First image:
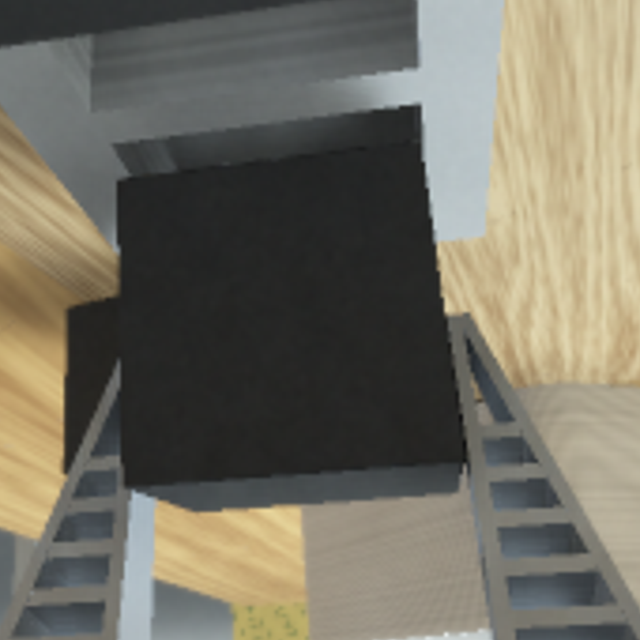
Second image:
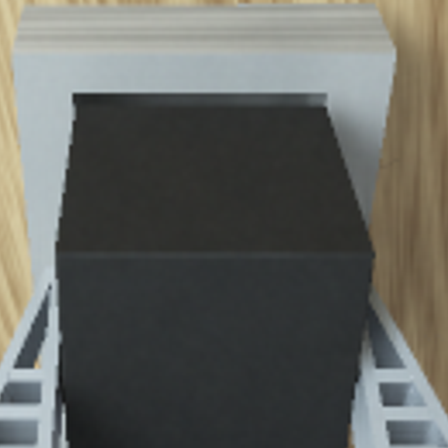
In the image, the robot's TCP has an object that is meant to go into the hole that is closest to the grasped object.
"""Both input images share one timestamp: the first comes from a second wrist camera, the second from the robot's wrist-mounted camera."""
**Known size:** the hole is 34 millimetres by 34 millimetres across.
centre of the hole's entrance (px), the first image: (284, 189)
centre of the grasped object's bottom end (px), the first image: (286, 211)
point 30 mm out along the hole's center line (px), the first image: (302, 435)
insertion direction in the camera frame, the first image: [-0.04, -0.90, 0.43]
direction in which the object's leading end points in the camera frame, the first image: [-0.05, -0.93, 0.37]
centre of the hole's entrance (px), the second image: (196, 194)
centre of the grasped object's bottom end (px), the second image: (197, 206)
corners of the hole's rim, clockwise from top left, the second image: (72, 92), (327, 92), (305, 283), (82, 283)
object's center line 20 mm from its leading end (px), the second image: (204, 299)
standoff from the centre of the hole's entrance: 3.0 mm
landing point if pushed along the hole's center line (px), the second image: (196, 194)
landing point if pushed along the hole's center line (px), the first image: (284, 189)

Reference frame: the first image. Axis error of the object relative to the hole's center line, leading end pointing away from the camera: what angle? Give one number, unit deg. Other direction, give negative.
-3

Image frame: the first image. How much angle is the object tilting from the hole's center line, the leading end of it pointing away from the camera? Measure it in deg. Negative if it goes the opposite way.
-3

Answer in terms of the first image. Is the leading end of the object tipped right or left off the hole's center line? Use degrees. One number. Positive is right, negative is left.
0
